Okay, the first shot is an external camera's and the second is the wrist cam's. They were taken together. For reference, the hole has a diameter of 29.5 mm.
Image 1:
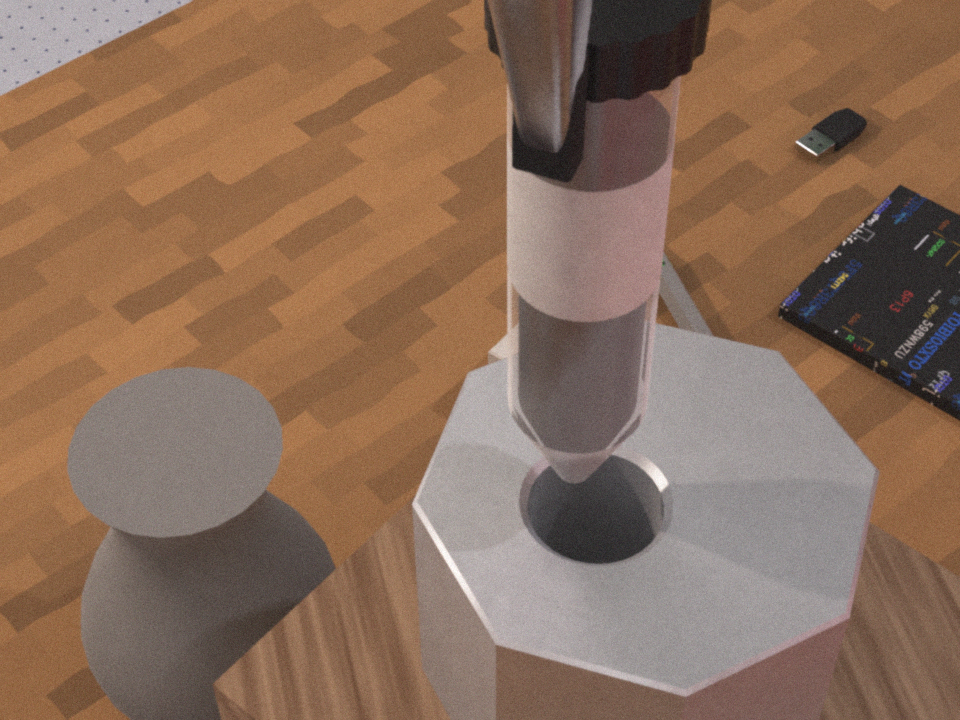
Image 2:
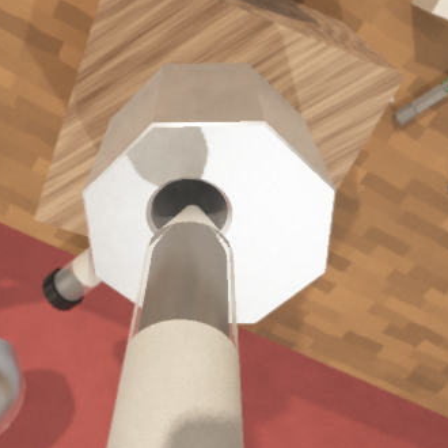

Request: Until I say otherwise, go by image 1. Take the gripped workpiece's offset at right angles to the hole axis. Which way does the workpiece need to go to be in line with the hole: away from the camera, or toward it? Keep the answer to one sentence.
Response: It needs to go toward the camera.
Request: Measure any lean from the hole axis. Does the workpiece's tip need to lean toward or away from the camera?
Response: It needs to lean toward the camera.
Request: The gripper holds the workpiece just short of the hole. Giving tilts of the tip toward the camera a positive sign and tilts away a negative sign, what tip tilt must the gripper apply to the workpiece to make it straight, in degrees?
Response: +2°
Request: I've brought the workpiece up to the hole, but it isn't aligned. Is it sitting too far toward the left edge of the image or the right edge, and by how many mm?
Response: The left edge, 5.2 mm
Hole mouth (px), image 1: (596, 501)
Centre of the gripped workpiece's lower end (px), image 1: (573, 469)
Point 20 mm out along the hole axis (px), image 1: (600, 444)
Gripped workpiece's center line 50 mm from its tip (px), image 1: (581, 317)
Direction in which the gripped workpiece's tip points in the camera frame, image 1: [0.01, 0.63, 0.78]
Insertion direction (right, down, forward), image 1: [0.01, 0.65, 0.76]
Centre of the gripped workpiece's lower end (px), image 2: (192, 213)
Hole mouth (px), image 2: (189, 215)
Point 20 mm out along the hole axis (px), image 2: (188, 247)
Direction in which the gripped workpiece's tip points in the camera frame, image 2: [0.02, -0.45, 0.89]
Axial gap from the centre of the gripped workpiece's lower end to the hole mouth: 7.3 mm
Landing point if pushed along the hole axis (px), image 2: (192, 202)
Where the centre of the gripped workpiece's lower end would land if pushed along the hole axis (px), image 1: (572, 490)
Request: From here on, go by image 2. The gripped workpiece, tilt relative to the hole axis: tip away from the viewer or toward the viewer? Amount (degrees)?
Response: 0°
